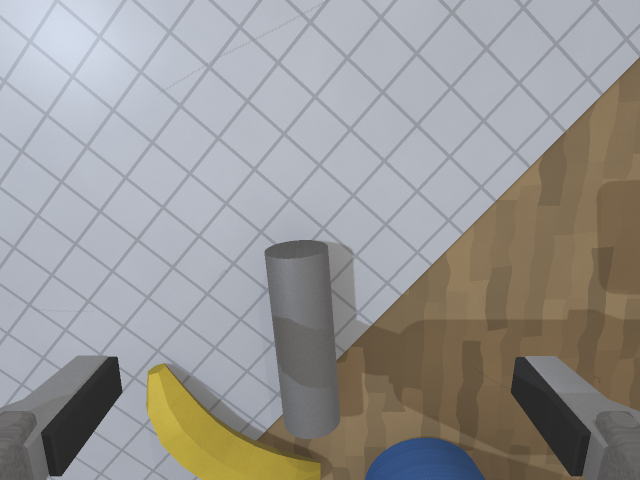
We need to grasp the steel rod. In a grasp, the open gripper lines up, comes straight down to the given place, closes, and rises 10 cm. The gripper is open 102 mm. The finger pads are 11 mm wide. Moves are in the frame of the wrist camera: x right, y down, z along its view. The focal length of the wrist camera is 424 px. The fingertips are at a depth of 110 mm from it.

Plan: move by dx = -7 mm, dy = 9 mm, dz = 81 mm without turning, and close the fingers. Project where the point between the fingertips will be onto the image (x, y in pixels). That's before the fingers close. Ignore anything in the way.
(302, 336)

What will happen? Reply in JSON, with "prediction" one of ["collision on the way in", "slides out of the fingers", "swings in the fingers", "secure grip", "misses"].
{"prediction": "secure grip"}

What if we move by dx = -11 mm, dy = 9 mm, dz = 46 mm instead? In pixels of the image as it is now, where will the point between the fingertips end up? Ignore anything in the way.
(288, 357)

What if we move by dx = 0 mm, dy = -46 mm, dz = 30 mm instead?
(317, 206)
